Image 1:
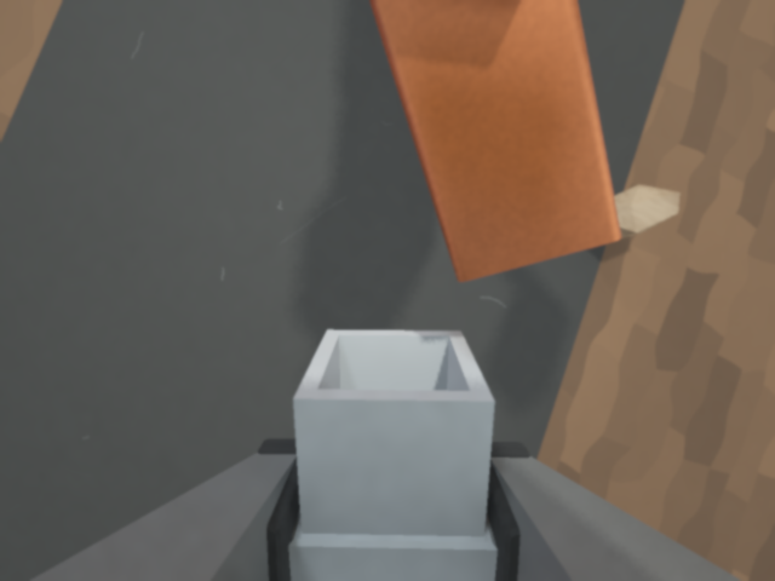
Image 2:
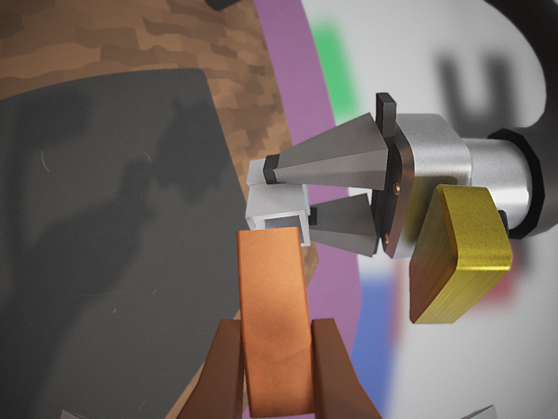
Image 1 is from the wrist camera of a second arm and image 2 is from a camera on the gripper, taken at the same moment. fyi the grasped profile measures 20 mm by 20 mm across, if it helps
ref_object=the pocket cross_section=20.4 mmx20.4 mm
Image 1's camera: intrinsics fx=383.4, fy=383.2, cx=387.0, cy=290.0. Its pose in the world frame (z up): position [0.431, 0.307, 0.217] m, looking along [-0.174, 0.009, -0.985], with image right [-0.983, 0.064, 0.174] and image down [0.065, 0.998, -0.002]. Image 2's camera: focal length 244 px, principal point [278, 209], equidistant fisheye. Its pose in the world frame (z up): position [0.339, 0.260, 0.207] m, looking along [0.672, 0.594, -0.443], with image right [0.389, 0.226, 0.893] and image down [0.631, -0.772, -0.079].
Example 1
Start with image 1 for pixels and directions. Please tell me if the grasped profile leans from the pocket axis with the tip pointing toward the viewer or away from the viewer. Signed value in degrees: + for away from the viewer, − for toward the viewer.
5

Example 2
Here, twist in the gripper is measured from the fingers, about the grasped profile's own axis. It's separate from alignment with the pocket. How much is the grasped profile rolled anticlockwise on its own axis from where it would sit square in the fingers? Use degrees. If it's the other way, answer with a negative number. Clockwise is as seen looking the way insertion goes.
-1

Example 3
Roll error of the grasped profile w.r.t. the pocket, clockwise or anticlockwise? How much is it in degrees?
11° clockwise

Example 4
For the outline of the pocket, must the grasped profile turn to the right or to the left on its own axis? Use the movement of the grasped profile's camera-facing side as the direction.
right

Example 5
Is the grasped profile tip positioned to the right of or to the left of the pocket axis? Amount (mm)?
18.9 mm right

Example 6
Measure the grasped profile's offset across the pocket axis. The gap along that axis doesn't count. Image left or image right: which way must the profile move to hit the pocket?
Image left

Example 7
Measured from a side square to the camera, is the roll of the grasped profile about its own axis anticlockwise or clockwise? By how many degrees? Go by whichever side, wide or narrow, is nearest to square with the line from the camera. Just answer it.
4° anticlockwise

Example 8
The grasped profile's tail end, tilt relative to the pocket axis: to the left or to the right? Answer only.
left

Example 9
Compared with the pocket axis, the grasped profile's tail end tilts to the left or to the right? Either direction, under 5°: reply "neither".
left
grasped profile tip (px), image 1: [525, 244]
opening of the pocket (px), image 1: [393, 358]
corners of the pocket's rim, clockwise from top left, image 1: [338, 334], [449, 335], [470, 390], [317, 389]
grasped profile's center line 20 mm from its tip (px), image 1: [489, 104]
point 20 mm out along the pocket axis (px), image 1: [394, 231]
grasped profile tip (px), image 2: [268, 239]
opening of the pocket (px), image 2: [279, 232]
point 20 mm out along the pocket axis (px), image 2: [279, 270]
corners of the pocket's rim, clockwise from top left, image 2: [252, 220], [299, 215], [304, 243], [263, 247]
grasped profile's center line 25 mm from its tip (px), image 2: [274, 310]
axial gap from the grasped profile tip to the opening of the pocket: 18.2 mm
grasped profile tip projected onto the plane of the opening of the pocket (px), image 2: [270, 203]
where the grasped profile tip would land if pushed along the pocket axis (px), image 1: [515, 358]
